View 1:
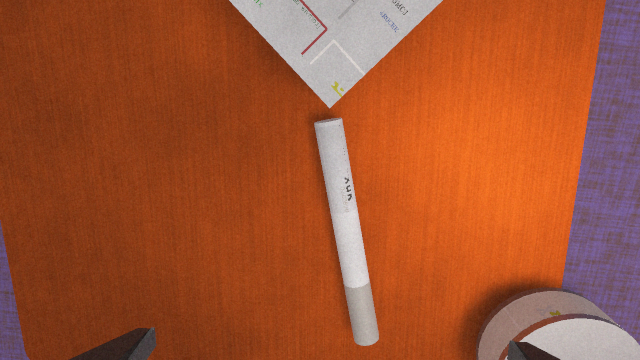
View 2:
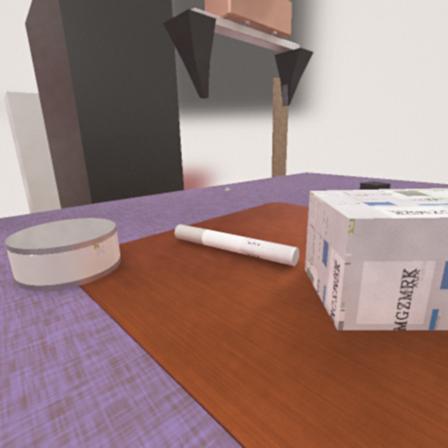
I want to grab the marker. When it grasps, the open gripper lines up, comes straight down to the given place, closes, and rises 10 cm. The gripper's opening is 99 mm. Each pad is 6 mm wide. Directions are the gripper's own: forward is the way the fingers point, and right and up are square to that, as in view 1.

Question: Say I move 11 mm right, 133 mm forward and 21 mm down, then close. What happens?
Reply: It's held firmly, and lifts cleanly.

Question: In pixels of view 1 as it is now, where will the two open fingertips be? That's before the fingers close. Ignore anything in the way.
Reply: (267, 235) and (431, 240)

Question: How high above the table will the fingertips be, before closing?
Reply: 6 mm
